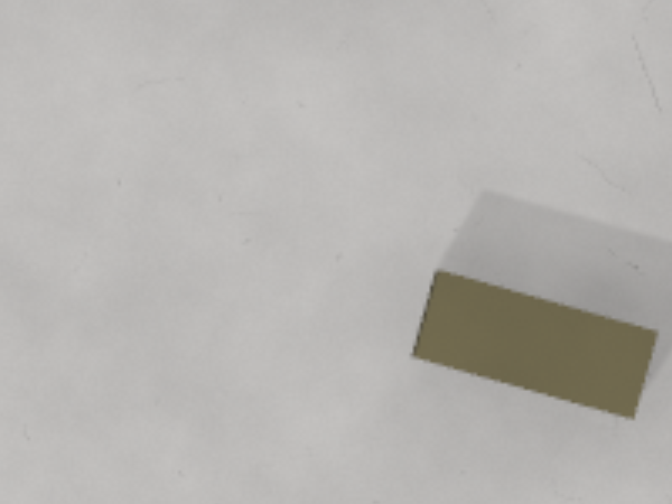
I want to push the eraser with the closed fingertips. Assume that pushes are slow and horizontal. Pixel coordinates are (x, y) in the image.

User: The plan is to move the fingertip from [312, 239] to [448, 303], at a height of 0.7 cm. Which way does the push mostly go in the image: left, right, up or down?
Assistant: right

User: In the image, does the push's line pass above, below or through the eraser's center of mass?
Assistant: Through it

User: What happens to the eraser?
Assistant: It slides along with almost no turn.
